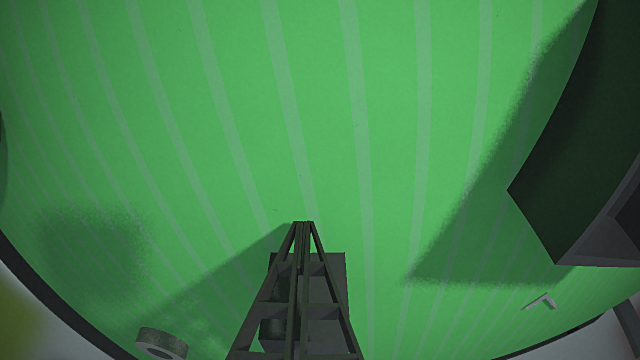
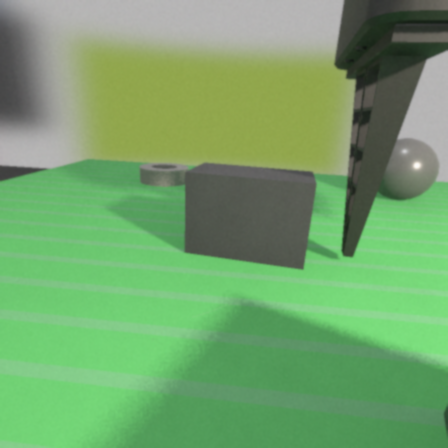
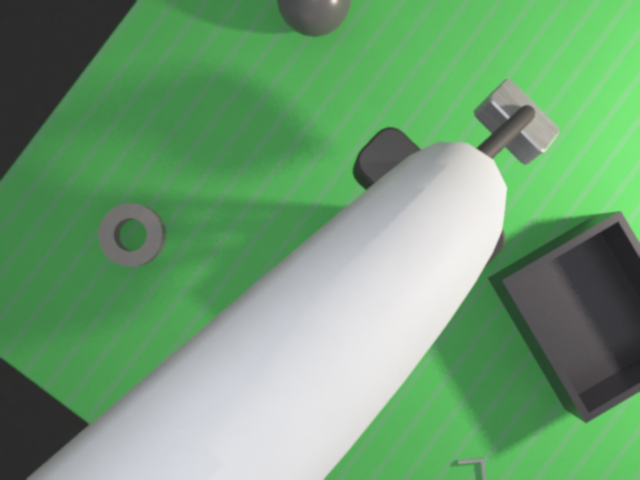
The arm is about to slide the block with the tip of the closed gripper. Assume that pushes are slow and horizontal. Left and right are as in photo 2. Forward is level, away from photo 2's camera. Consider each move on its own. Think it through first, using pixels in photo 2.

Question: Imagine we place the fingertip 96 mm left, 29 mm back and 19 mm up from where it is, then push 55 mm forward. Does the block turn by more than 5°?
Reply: Center of mass: (249, 211)
Path: (191, 237) to (200, 206)
Looking along the push, its line passes 33 mm left of the center of mass.
Pushing on the left turns it clockwise.
Answer: Yes.

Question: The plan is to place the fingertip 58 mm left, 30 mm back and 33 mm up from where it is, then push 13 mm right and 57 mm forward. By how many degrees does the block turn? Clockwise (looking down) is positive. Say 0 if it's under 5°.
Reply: Center of mass: (249, 211)
Path: (268, 215) to (275, 190)
Looking along the push, its line passes 14 mm right of the center of mass.
Pushing on the right turns it counterclockwise.
Answer: -49

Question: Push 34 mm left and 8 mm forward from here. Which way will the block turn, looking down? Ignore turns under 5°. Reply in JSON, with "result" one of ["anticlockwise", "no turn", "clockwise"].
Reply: Center of mass: (249, 211)
Path: (346, 254) to (291, 246)
The line of the push goes through the center of mass.
That leaves almost no lever to turn it.
Answer: {"result": "no turn"}
